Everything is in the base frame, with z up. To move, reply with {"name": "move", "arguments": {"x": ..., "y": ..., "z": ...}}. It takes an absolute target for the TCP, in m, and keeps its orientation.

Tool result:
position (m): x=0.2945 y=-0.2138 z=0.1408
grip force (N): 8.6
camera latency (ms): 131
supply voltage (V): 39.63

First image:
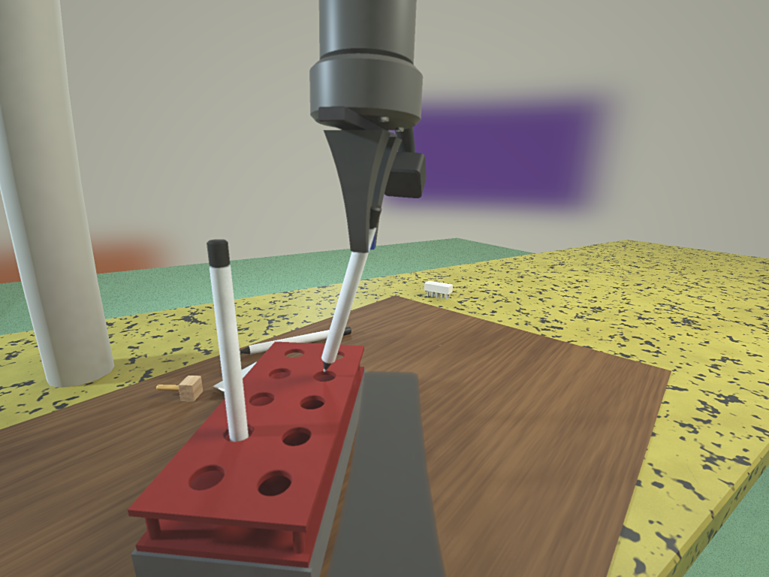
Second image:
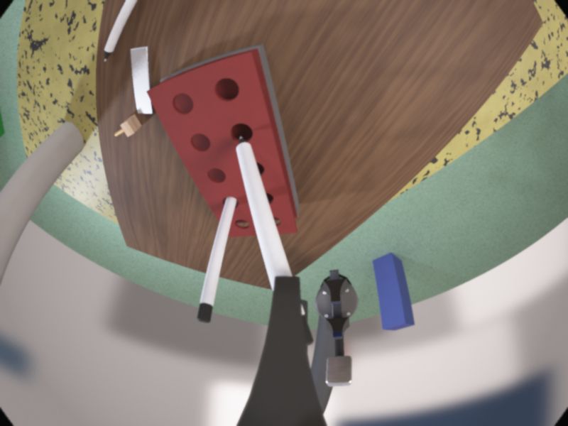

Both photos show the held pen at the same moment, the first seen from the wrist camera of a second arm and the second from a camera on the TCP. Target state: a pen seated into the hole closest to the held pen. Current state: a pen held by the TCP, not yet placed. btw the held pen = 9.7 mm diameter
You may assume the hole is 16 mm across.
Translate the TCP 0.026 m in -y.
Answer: {"name": "move", "arguments": {"x": 0.2945, "y": -0.2398, "z": 0.1408}}
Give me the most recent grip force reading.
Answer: 8.6 N
